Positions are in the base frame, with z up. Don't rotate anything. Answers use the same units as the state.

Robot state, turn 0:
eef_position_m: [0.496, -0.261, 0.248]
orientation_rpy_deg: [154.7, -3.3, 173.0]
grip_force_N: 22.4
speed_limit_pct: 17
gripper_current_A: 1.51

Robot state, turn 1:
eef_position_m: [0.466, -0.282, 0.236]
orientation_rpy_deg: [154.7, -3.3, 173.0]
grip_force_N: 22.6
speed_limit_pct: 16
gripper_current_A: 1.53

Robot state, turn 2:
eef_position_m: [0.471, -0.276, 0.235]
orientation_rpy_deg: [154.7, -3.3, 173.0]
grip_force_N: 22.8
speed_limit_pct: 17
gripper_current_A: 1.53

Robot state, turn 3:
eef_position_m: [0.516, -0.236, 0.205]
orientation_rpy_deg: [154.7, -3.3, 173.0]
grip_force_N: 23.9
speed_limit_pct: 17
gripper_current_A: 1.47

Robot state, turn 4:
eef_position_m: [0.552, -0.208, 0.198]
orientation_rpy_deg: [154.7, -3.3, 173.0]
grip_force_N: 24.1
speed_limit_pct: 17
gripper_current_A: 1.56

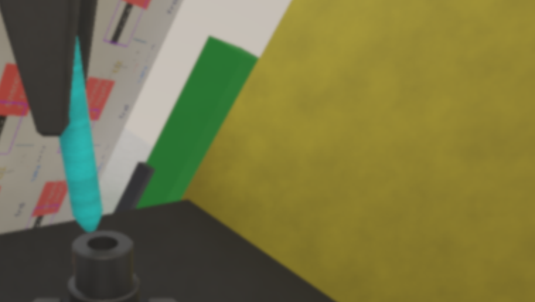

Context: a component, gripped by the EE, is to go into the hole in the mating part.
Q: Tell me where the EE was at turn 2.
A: [0.471, -0.276, 0.235]
